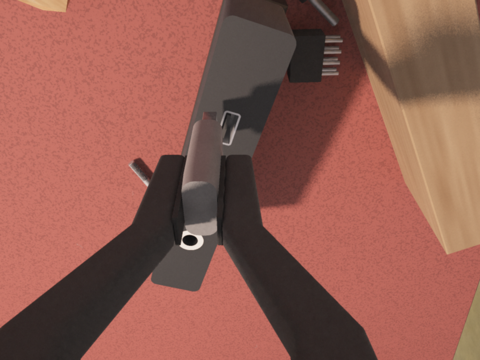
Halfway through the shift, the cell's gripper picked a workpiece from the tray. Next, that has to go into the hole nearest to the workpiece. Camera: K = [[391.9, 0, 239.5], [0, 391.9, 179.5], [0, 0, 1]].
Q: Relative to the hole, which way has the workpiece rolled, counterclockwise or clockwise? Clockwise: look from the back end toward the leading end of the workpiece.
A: Counterclockwise
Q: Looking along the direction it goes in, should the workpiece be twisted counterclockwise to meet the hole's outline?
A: No.
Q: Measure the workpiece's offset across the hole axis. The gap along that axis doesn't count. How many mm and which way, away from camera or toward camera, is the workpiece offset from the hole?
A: 3.2 mm toward the camera.
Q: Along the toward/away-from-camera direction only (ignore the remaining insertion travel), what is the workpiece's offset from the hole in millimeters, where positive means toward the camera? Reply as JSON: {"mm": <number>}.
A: {"mm": 3.2}
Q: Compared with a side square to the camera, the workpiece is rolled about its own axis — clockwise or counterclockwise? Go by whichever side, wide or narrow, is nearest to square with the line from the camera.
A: Counterclockwise
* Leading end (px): (210, 127)
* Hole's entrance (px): (227, 128)
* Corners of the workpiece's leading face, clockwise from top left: (203, 111), (216, 111), (218, 142), (205, 142)
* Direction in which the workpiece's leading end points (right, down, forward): [0.00, -0.58, 0.81]
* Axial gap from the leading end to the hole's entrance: 0.0063 m
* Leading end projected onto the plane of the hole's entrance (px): (212, 118)
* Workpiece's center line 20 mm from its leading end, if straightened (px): (206, 158)
